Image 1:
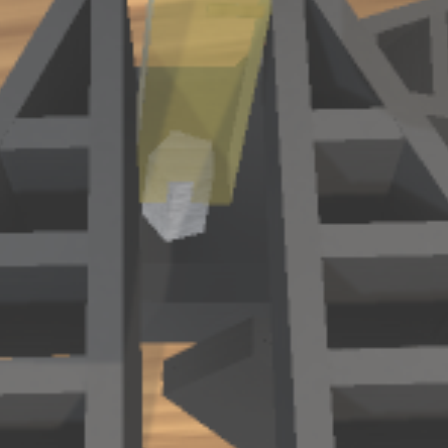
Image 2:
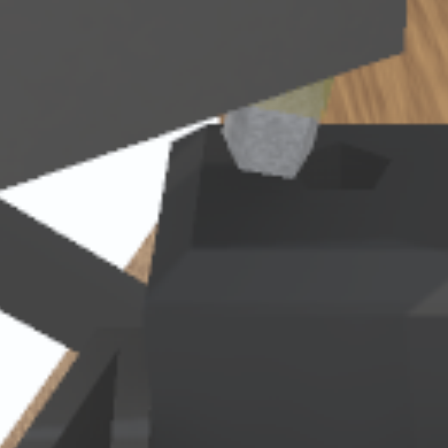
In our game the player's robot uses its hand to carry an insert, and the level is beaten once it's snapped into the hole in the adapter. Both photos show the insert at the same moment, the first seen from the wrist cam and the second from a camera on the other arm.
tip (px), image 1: (175,215)
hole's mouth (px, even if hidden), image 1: (178,171)
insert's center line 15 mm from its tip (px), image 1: (192,104)
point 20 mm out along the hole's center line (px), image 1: (171,67)
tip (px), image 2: (266,151)
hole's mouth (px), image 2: (340,167)
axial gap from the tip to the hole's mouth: 1 mm
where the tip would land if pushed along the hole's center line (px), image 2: (266,166)
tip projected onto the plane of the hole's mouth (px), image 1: (175,219)

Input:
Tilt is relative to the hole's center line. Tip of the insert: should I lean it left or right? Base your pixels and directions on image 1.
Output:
Right.

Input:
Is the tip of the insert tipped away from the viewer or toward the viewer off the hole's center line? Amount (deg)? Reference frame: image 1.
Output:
13° toward

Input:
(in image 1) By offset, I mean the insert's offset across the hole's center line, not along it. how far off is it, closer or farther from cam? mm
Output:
closer, 4 mm

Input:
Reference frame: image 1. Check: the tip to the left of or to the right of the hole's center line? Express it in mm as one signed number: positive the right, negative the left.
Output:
-1
